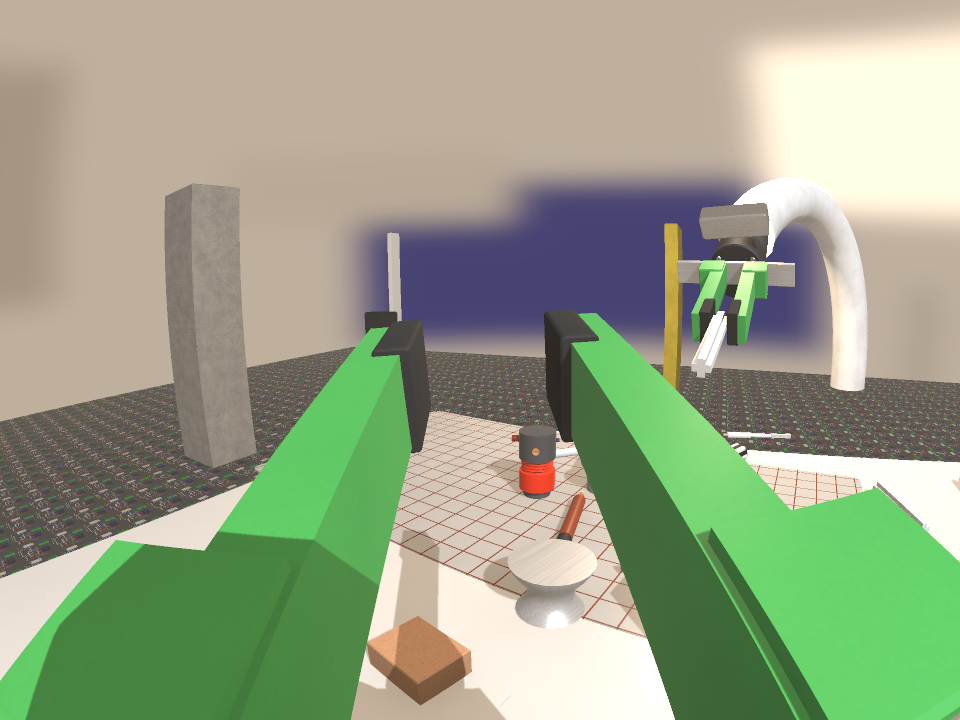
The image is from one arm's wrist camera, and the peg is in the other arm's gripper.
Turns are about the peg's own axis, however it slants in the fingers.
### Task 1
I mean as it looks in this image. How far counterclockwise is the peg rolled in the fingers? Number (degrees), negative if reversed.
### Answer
-2
